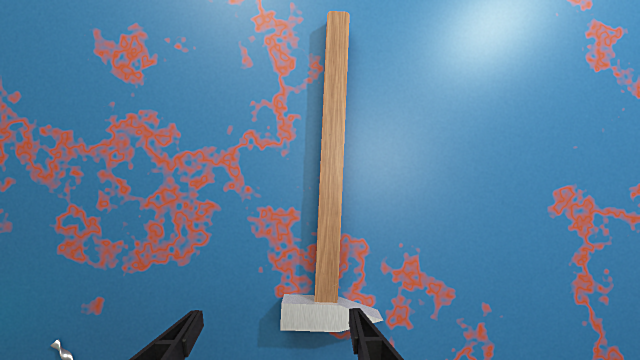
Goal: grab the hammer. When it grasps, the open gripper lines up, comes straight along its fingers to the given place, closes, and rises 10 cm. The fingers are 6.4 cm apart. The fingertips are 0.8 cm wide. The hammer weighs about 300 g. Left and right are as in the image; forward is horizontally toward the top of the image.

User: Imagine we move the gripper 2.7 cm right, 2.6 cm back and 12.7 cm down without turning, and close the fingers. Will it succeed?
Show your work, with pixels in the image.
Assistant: Open fingertips: [289, 284] and [362, 283]
Their height above the table: 0.9 cm
Way in: clear.
The fingers overlap it by 0.8 cm from their tips.
Width at the pads: 1.9 cm
Once gripped, the pads press on it head-on.
Weight: about 300 g
Center of mass: [323, 286]
The pads can hold that.
Answer: Yes

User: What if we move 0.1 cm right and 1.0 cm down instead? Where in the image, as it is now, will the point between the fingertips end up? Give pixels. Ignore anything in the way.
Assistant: [281, 307]

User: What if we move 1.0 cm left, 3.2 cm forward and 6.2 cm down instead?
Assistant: [273, 227]

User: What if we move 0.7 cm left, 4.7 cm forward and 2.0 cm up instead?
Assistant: [252, 213]
